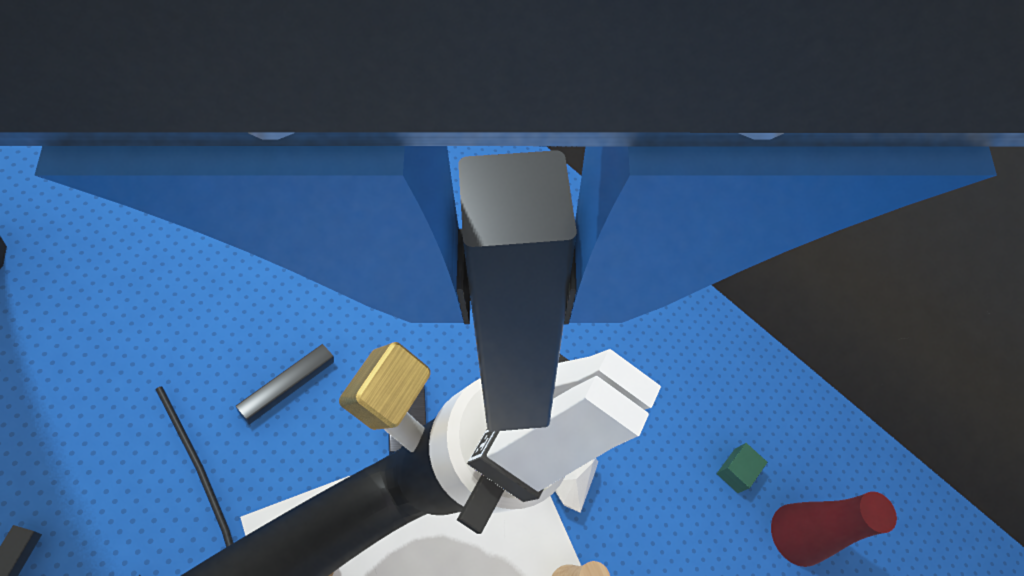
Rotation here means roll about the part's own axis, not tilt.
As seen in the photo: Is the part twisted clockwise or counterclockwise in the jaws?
Counterclockwise

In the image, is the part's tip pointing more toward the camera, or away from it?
Away
